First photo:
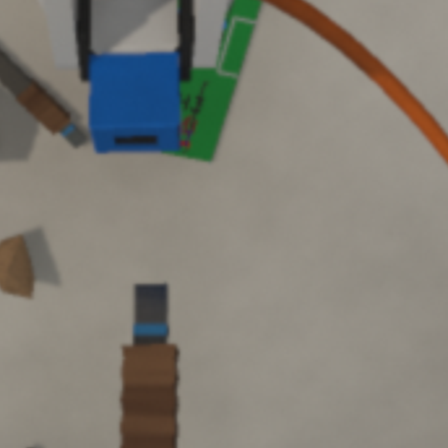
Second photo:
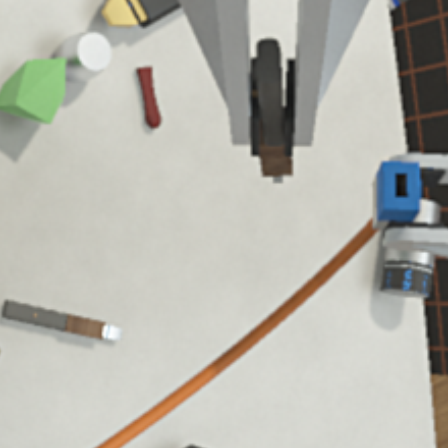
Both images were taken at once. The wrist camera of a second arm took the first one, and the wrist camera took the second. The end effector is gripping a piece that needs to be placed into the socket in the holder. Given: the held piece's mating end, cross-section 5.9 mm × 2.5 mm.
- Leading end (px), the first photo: [151, 285]
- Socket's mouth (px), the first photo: [136, 140]
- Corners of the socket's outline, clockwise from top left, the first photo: [113, 136], [157, 135], [158, 144], [115, 145]
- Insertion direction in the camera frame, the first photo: [0.00, -0.89, 0.45]
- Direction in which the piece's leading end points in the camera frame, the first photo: [0.02, -0.91, 0.43]
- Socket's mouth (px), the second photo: [401, 185]
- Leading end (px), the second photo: [277, 172]
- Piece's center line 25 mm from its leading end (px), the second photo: [274, 138]
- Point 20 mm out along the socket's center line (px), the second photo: [413, 164]
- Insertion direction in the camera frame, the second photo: [0.00, 0.31, 0.95]
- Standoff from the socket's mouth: 13.9 mm
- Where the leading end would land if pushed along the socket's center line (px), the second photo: [277, 186]
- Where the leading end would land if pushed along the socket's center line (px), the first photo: [151, 212]

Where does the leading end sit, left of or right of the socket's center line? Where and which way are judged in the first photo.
Right

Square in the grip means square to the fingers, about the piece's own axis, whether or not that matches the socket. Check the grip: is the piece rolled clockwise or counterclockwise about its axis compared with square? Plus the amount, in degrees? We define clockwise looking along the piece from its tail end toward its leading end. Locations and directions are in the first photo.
3.4° counterclockwise

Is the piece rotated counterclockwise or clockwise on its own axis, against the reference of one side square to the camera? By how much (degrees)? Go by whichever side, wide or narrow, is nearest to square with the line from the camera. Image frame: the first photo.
Unclear from this view: probably between 22.0° clockwise and 15.0° counterclockwise. A closer look or another angle would help.

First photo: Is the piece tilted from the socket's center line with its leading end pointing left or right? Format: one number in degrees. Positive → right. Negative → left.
+1.0

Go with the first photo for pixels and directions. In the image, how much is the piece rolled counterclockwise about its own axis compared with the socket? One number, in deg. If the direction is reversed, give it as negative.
+3.7

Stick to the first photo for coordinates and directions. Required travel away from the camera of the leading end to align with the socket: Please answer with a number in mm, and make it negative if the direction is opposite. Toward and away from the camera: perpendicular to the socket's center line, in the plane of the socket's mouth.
-33.0

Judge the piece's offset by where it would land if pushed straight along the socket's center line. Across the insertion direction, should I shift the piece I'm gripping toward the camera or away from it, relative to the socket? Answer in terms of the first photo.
I should shift it toward the camera.

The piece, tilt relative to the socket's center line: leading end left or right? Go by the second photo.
Right

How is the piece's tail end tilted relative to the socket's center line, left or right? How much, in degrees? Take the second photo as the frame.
2.0° left
